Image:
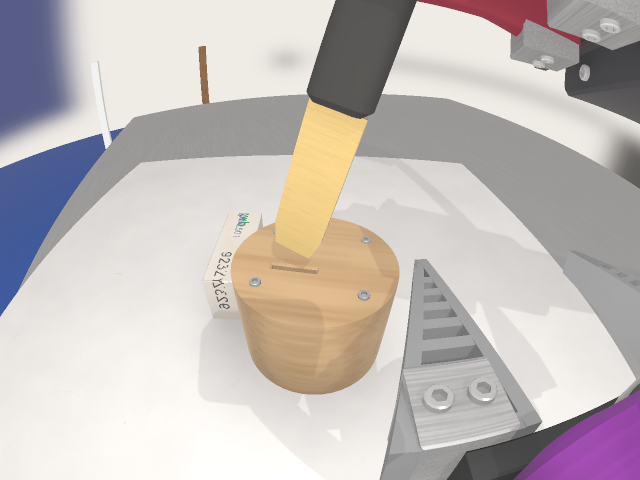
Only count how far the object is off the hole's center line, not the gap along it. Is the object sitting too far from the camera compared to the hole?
No
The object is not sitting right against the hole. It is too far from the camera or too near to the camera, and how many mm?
Too near to the camera, by 6.6 mm.
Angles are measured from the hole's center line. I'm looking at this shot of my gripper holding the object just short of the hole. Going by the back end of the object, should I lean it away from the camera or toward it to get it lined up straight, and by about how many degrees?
Away from the camera, 3.0°
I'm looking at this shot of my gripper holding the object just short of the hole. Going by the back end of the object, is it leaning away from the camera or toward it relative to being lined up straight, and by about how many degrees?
Toward the camera, 3.0°
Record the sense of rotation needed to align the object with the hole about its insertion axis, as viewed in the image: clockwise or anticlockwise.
anticlockwise
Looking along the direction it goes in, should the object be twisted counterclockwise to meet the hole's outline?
Yes.
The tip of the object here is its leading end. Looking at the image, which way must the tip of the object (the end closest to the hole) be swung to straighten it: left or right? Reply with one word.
right
